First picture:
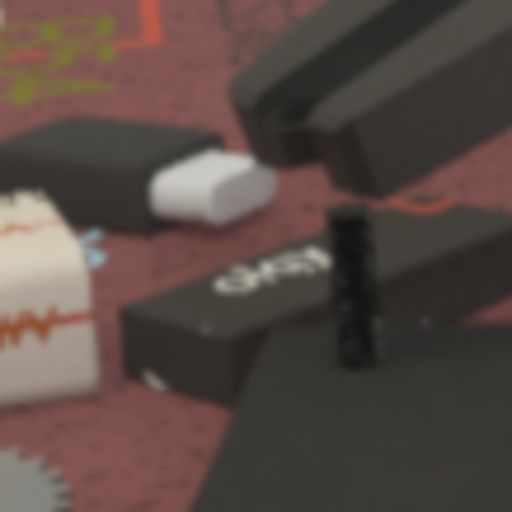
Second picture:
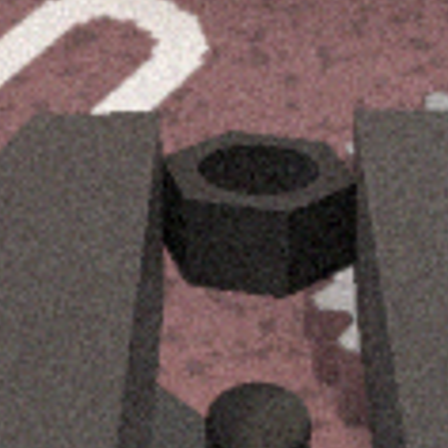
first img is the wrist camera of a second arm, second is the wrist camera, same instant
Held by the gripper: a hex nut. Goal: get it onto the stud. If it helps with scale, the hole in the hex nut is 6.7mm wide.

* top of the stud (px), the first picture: x=347, y=208
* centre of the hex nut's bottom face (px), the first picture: x=318, y=149
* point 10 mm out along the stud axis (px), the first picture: x=342, y=127
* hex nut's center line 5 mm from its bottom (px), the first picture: x=306, y=111
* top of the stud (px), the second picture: x=257, y=416
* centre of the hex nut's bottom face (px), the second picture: x=256, y=256
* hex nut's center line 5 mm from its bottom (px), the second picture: x=258, y=170
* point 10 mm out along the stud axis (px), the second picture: x=258, y=272
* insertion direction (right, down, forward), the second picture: [0.00, 0.89, 0.46]
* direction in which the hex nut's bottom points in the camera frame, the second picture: [-0.02, 0.97, 0.23]
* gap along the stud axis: 8.1 mm
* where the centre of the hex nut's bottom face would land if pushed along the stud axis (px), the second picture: x=255, y=369
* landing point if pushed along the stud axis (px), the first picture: x=323, y=215

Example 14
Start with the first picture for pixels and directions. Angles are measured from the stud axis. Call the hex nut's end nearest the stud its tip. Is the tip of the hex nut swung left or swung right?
It's swung right.

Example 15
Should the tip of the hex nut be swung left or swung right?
It should be swung left.

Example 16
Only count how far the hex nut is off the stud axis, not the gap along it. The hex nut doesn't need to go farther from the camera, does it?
Yes, it does.

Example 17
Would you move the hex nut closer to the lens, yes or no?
No

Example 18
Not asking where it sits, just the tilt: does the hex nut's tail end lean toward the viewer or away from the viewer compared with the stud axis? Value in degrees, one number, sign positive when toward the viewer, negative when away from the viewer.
6.9

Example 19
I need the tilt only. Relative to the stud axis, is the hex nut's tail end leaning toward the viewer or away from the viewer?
toward

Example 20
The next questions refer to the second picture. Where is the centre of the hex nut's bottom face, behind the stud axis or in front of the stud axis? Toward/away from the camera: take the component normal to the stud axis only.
behind

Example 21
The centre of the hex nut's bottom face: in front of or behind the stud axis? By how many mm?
behind, 3.7 mm
